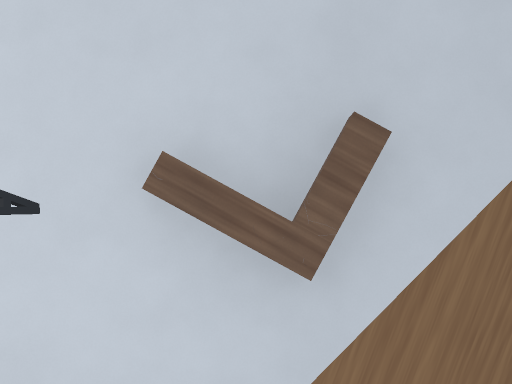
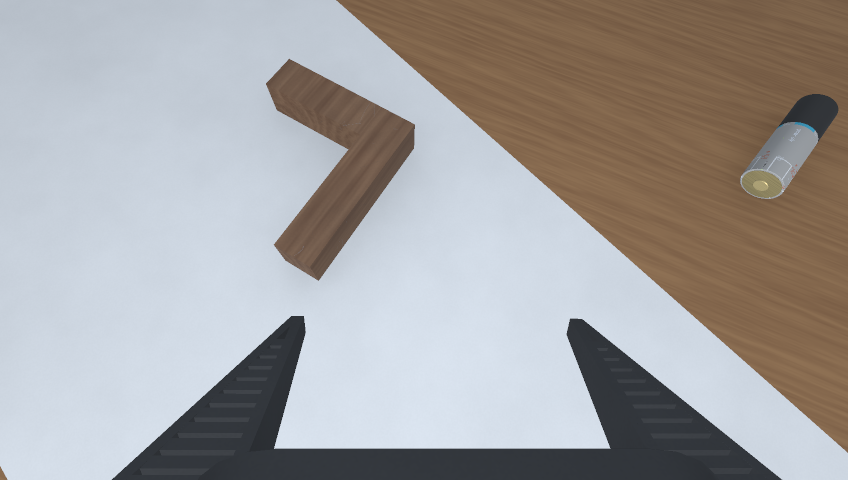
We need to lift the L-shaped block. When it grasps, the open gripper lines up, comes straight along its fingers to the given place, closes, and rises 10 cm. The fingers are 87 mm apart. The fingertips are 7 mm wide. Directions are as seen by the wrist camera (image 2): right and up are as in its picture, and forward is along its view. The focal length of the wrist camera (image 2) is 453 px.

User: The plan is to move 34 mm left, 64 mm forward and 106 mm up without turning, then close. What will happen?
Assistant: The fingers miss it, and close on air.

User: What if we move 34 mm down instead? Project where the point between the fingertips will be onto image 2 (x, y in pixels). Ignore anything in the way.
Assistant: [437, 428]

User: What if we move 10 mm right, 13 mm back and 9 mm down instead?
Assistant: [473, 363]

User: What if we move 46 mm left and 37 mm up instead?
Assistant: [296, 213]

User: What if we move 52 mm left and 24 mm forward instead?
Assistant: [300, 313]
